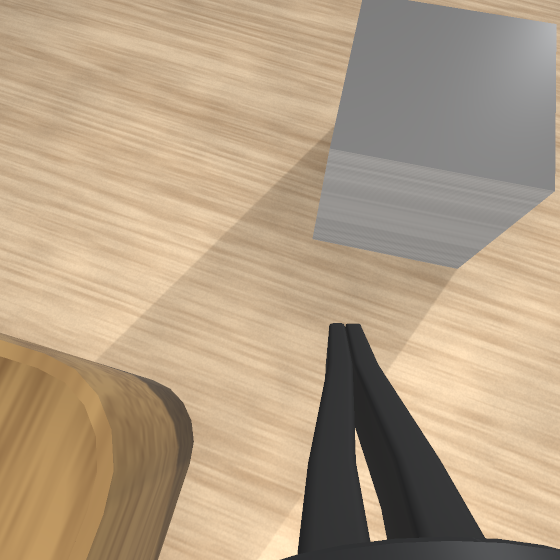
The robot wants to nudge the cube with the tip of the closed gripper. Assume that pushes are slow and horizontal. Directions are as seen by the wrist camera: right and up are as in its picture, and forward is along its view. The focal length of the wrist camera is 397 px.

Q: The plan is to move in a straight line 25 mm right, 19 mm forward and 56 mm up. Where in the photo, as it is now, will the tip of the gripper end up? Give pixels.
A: (406, 172)

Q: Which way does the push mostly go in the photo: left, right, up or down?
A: up

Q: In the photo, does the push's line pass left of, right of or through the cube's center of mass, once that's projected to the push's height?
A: Through it

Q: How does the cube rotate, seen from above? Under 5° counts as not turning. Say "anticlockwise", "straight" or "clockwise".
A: straight
